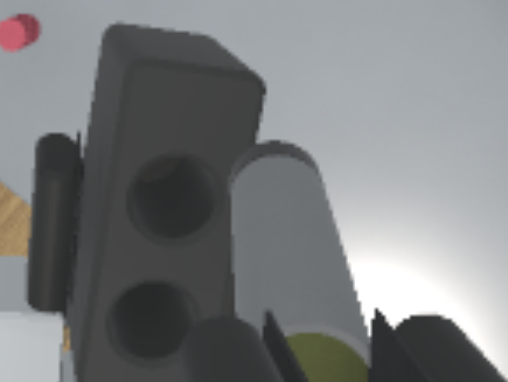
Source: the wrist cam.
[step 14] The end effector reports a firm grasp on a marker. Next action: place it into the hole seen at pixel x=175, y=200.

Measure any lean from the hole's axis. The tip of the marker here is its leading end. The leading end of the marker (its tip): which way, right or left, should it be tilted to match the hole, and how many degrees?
Left, 12°
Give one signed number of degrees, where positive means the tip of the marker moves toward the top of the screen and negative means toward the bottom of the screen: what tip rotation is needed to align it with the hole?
-2
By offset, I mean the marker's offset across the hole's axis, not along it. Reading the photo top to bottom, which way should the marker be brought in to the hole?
Toward the bottom
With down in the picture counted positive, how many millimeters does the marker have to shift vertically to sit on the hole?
7.8 mm
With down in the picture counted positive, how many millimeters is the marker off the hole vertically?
-7.8 mm
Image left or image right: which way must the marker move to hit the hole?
Image left
